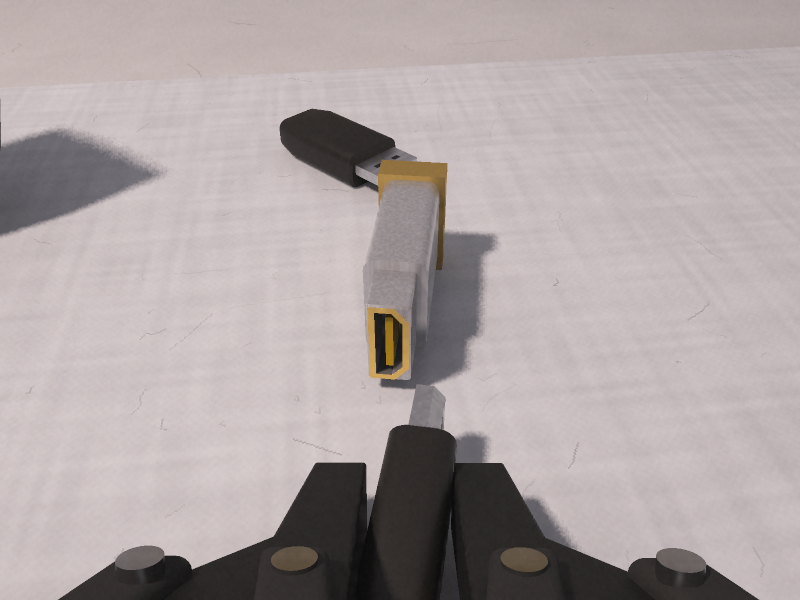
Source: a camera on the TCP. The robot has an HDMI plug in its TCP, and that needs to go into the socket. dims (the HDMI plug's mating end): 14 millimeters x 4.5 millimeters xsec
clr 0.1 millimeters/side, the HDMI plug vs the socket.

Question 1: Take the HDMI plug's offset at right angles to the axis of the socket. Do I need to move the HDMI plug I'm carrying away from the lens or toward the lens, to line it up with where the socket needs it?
I need to move it toward the lens.

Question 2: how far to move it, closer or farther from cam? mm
closer, 1.0 mm

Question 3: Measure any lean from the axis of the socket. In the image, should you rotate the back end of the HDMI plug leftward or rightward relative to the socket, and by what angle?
Rightward, 3°

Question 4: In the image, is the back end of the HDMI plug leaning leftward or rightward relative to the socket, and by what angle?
Leftward, 3°

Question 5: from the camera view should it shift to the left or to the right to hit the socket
to the left
